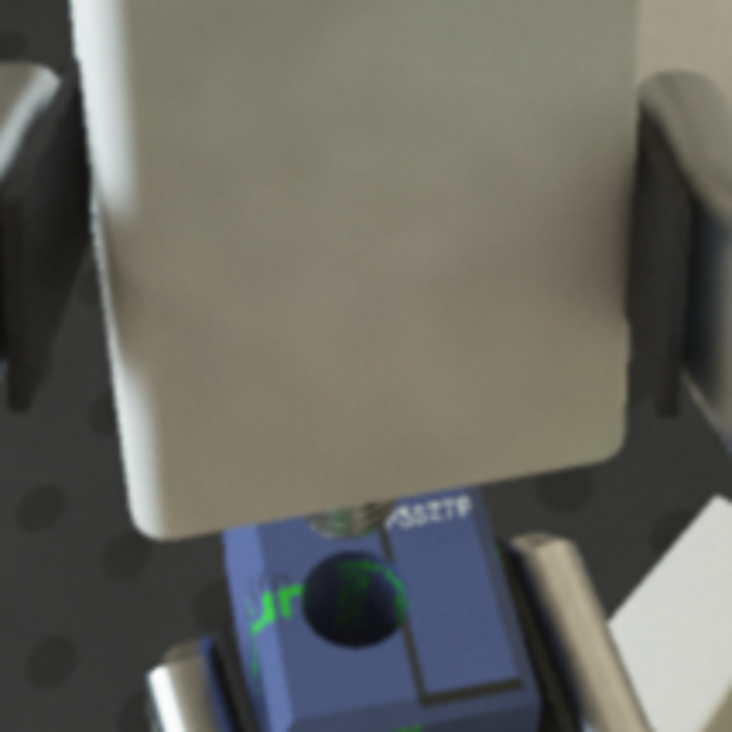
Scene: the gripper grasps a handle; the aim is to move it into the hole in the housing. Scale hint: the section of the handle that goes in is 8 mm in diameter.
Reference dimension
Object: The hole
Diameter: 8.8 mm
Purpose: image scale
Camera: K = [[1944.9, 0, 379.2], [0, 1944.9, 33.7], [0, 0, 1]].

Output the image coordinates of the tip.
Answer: (347, 497)
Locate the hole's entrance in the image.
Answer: (355, 598)
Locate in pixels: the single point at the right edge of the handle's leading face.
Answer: (396, 497)
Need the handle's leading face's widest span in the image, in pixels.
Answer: 100 px
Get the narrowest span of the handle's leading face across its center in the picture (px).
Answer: 85 px
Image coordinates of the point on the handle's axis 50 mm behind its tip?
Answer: (333, 17)
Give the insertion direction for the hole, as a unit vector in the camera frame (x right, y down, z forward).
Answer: [-0.02, 0.72, 0.69]
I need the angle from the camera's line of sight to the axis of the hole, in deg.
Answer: 30°
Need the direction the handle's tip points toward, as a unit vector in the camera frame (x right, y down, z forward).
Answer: [0.01, 0.73, 0.68]
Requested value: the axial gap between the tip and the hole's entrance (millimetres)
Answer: 11 mm
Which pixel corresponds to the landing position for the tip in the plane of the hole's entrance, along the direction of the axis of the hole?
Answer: (346, 571)
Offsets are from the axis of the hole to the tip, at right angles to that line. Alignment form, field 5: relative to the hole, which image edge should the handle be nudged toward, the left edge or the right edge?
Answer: Right edge
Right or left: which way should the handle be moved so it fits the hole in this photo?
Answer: right
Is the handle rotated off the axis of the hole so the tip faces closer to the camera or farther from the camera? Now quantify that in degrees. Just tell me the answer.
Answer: Closer, 1°
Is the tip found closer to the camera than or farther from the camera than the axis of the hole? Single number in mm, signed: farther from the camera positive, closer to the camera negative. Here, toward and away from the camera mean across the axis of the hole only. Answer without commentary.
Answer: +2
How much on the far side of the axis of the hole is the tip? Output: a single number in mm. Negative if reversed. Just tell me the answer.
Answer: +2
